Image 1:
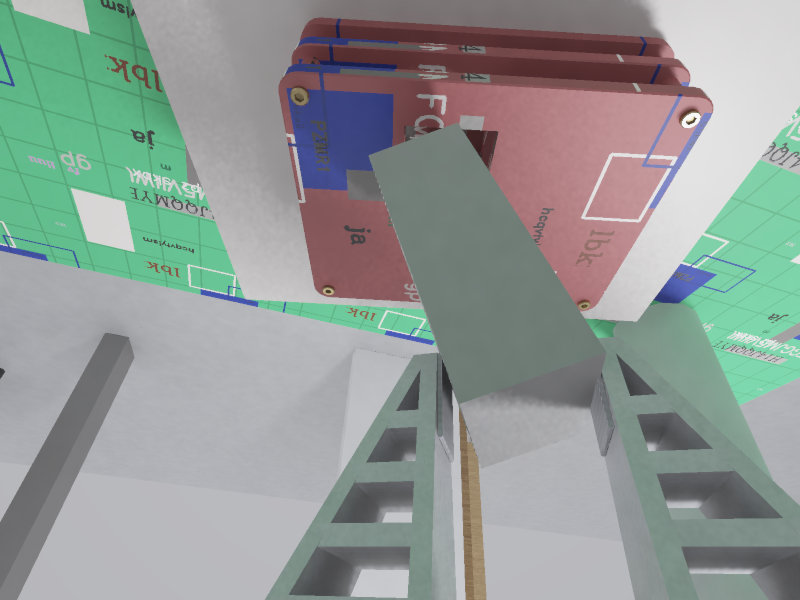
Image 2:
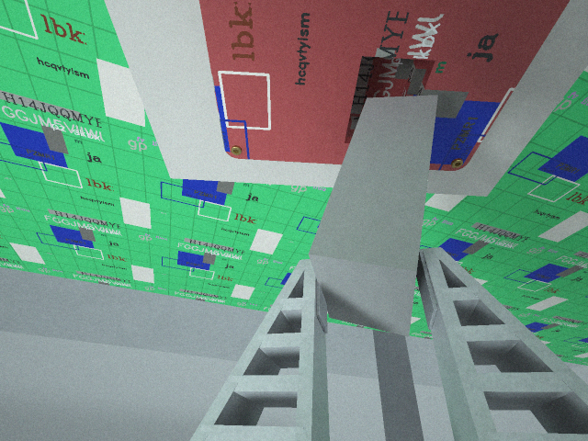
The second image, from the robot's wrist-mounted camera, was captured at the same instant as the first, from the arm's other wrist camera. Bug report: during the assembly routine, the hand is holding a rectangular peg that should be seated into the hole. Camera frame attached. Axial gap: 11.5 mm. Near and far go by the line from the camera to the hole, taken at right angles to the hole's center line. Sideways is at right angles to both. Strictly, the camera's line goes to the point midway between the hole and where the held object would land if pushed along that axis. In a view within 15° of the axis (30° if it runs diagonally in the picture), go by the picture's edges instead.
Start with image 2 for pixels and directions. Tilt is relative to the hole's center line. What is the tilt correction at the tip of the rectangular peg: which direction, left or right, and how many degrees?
Left, 16°
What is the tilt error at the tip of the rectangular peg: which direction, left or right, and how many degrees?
Right, 16°
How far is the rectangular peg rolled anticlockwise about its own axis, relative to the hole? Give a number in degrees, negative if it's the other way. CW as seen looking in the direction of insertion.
16
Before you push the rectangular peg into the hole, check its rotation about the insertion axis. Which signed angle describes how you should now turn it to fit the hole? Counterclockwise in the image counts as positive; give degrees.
-16°
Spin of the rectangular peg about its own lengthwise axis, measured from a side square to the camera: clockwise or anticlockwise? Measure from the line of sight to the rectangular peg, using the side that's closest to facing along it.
anticlockwise
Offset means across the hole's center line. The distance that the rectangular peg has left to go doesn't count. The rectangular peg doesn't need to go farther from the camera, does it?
No, it doesn't.
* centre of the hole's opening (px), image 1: (444, 184)
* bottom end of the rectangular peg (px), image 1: (426, 192)
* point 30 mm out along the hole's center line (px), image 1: (445, 259)
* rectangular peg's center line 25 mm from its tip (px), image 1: (456, 257)
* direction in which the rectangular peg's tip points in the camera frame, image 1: [-0.25, -0.74, 0.62]
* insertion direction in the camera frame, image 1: [0.04, -0.78, 0.63]
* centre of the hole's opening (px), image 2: (384, 106)
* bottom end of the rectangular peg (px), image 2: (399, 138)
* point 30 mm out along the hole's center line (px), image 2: (398, 158)
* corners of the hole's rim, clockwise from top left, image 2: (361, 56), (435, 60), (402, 146), (344, 143)
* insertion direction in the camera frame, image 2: [0.04, -0.78, 0.63]
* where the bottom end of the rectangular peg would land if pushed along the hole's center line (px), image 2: (394, 120)
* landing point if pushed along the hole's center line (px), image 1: (426, 166)
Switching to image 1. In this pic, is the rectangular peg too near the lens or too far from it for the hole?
Too near
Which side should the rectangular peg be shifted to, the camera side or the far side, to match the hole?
The far side, 6 mm.
